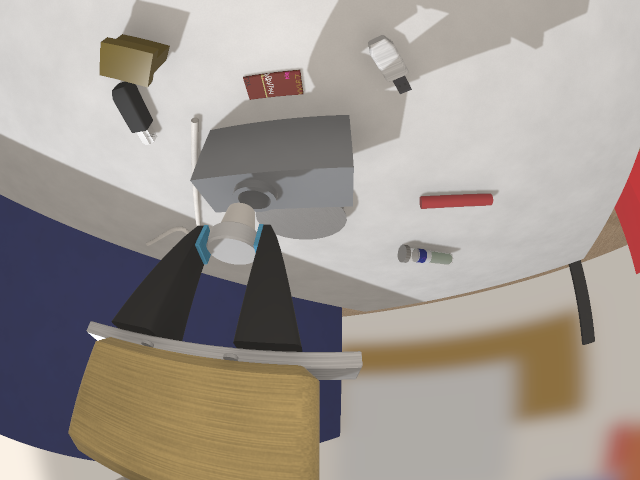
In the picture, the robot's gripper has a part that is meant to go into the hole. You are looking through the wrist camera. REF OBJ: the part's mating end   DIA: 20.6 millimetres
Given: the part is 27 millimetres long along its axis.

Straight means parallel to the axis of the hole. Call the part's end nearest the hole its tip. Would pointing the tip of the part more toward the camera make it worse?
No
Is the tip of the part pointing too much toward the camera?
No
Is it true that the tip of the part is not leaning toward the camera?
Yes
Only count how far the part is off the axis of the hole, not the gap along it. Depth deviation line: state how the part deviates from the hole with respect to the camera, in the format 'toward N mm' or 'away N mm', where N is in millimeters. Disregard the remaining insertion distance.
toward 7.0 mm
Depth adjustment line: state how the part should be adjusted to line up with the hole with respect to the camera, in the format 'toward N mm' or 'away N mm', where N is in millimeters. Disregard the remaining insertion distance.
away 7.0 mm
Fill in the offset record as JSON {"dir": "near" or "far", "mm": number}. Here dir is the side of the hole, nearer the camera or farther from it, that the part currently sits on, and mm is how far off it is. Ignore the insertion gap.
{"dir": "near", "mm": 7.0}
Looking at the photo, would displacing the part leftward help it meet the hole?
No
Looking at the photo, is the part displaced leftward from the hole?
Yes
